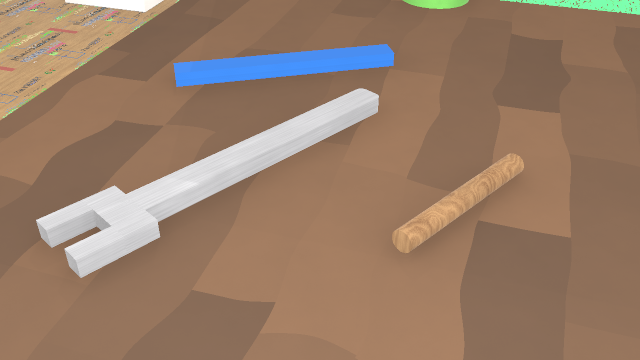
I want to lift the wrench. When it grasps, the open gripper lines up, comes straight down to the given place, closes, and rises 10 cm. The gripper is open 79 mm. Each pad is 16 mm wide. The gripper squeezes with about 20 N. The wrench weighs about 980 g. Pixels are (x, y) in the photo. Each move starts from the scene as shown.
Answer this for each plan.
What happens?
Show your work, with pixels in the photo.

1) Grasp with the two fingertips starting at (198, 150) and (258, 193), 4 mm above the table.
Way in: clear.
The fingers overlap it by 10 mm from their tips.
Width at the pads: 25 mm
Once gripped, the pads press on it head-on.
Weight: about 980 g
Center of mass: (227, 167), 1 mm horizontally from the middle of where it's gripped
The pads can hold that.
Answer: It's held firmly, and lifts cleanly.

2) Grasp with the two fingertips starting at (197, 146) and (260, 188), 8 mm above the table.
Way in: clear.
The fingers overlap it by 7 mm from their tips.
Width at the pads: 25 mm
Once gripped, the pads press on it head-on.
Weight: about 980 g
Center of mass: (227, 167), 0 mm horizontally from the middle of where it's gripped
The pads can hold that.
Answer: It's held firmly, and lifts cleanly.
